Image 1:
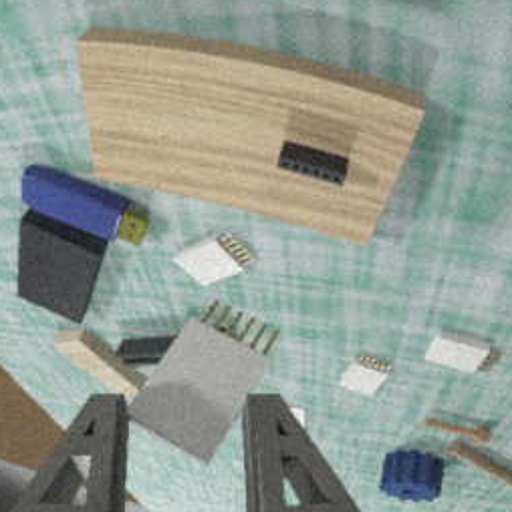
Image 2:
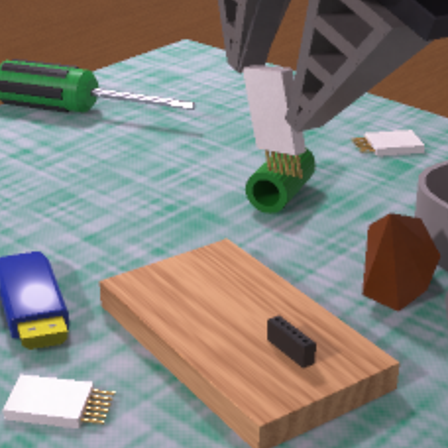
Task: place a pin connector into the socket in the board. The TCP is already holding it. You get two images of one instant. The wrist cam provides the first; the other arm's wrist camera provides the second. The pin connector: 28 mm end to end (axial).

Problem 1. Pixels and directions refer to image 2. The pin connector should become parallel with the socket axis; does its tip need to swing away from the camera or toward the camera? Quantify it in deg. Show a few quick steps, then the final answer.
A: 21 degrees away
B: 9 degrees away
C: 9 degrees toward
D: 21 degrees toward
If it were straight, the pin connector would be seen about 64° from end-on
It's seen about 73° from end-on
Its back end leans 73 - 64 = 9° away from the camera, so its tip points toward the camera
Answer: B
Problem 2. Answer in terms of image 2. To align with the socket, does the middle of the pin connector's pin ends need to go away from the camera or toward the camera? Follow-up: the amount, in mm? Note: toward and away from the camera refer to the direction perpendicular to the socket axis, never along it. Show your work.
Image 2: tip at (285, 174), socket at (291, 330)
Image 1: tip at (247, 315), socket at (311, 171)
Let g be the gap along the axis, d the offset away from image 2's camera, and s the offset to the right in image 2
s ≈ -3.5 mm
In image 2 it looks 40.0 mm out along the axis: 0.82 g + 0.57 d = 40.0
In image 1 it looks 28.7 mm out along the axis: 0.6 g - 0.51 d - 0.62 s = 28.7
Solving: g = 46.7 mm, d = 3.0 mm
Answer: 3.0 mm toward
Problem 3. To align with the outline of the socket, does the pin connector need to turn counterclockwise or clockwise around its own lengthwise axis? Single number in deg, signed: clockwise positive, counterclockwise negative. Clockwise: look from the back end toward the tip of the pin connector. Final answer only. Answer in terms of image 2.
1
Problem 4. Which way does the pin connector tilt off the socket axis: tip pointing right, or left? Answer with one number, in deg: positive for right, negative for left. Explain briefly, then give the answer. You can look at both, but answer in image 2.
Tip at (285, 174)
20 mm back along its center line: (272, 99)
If it were straight, that would be at (287, 102)
The difference has a component of 15.3 px left
At about 3.98 px/mm, that's 15.3 / 3.98 = 3.8 mm
Its back end leans asin(3.8 / 20) = 11° that way, so its tip points right
Answer: 11
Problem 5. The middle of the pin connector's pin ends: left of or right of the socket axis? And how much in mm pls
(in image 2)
3.5 mm left
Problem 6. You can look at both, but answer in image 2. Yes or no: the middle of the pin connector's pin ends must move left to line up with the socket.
no
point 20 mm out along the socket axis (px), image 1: (297, 224)
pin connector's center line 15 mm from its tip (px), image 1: (206, 378)
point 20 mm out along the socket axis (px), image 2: (294, 268)
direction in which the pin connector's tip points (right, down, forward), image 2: [0.19, 0.93, 0.33]
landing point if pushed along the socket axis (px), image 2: (279, 323)
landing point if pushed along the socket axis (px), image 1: (292, 169)
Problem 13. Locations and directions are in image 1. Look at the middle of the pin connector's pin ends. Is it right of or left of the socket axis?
left
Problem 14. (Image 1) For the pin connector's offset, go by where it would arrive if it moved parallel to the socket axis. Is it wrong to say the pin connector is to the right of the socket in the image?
Yes
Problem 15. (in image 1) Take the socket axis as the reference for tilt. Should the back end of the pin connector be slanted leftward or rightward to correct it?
It should be slanted rightward.
